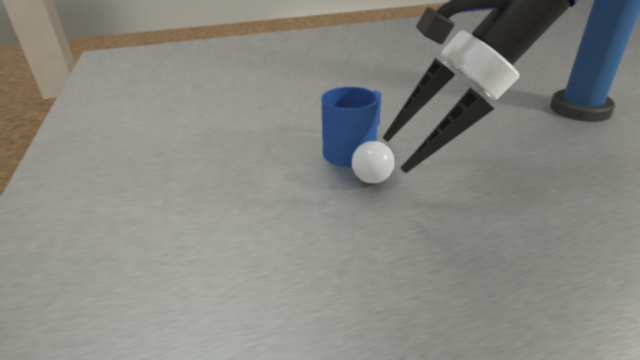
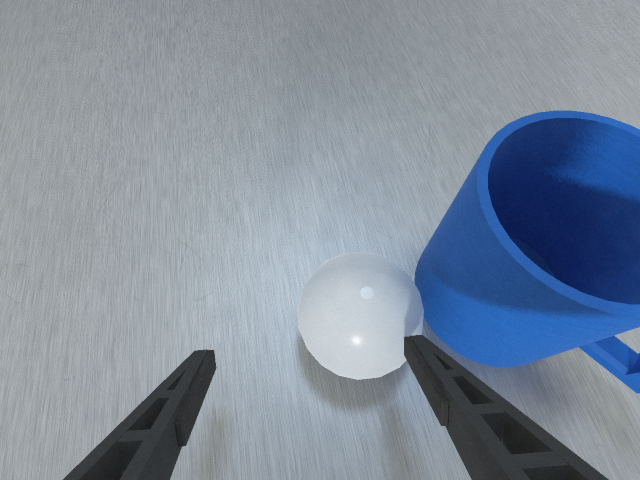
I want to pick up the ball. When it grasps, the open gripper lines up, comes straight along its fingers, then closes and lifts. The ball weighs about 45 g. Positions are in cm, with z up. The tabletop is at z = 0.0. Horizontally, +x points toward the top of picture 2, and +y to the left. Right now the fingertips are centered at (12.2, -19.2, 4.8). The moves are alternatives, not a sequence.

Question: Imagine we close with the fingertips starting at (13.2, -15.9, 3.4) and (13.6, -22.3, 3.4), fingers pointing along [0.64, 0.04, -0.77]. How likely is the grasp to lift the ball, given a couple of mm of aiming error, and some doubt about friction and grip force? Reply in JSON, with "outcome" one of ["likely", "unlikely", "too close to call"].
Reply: {"outcome": "unlikely"}

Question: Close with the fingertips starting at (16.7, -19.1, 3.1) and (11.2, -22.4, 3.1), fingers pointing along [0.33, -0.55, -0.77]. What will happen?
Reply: It's held firmly, and lifts cleanly.

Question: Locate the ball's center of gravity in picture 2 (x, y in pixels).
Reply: (359, 313)

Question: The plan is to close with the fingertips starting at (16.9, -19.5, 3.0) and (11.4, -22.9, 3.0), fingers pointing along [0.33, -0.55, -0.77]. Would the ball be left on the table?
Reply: No.

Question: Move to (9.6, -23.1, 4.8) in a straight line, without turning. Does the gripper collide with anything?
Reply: No.

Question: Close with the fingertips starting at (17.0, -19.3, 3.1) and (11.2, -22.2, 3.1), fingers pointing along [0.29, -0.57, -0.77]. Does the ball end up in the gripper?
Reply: Yes

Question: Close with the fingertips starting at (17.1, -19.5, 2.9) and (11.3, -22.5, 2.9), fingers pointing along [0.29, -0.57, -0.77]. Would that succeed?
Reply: Yes

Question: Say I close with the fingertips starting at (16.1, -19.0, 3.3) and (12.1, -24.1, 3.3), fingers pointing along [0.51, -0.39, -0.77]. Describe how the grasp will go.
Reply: It's held firmly, and lifts cleanly.

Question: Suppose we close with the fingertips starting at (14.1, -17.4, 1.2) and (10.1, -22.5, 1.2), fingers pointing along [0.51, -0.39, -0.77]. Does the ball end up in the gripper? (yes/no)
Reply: no

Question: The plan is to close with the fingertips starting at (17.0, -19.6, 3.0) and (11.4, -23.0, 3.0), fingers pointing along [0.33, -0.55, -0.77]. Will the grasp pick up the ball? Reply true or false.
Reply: true
